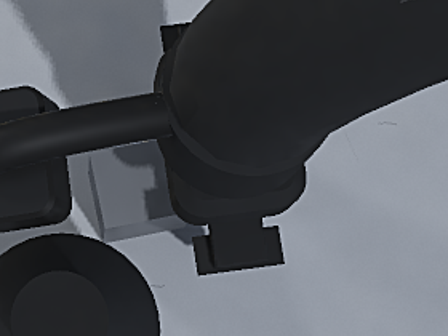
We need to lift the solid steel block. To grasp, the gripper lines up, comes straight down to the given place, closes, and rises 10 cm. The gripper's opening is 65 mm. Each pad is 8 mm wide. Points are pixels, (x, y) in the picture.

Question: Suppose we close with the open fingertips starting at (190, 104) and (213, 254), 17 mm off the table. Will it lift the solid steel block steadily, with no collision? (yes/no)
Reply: no
